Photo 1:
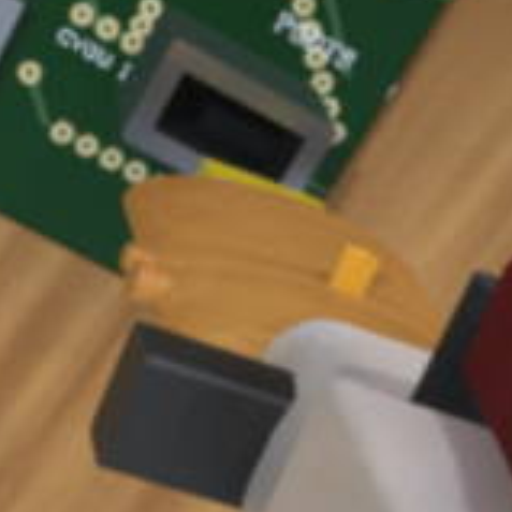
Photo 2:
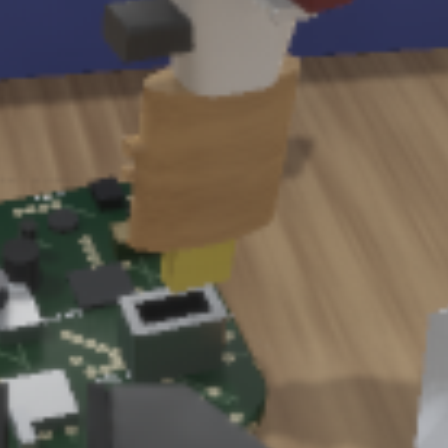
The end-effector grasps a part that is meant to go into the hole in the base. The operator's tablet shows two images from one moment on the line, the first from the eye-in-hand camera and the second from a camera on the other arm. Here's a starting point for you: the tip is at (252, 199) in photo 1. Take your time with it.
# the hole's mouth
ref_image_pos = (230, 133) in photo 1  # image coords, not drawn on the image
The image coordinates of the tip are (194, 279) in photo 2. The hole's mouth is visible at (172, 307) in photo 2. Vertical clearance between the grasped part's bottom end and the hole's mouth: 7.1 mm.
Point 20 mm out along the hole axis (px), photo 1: (256, 214)
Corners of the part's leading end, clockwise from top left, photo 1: (206, 157), (316, 198), (297, 239), (187, 200)
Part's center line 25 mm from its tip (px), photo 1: (312, 328)
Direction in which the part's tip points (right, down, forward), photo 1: [-0.15, -0.55, 0.82]
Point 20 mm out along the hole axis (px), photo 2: (177, 208)
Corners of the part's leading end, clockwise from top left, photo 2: (161, 278), (216, 266), (227, 280), (171, 293)
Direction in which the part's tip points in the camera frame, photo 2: [-0.05, 0.80, 0.60]
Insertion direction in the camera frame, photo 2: [0.03, 0.79, 0.61]
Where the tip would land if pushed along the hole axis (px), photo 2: (192, 313)
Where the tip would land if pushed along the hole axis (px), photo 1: (243, 171)
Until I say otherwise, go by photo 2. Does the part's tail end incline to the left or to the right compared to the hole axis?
Right
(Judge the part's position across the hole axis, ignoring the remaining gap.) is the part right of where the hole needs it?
yes
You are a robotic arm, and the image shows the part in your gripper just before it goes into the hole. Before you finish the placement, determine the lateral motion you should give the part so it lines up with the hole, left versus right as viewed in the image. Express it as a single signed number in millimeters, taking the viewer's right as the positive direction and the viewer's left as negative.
-3.2 mm
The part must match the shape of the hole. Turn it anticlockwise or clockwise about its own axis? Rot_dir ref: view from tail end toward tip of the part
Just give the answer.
Clockwise
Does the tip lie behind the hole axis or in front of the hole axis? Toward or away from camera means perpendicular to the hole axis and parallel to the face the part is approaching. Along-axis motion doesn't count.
In front
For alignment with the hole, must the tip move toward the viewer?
No
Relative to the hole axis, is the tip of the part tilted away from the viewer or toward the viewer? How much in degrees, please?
1.4° toward
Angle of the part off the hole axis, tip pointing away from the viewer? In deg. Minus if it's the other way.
-1.4
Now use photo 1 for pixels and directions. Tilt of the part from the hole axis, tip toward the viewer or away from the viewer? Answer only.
Toward
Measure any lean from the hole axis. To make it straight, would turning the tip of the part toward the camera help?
No
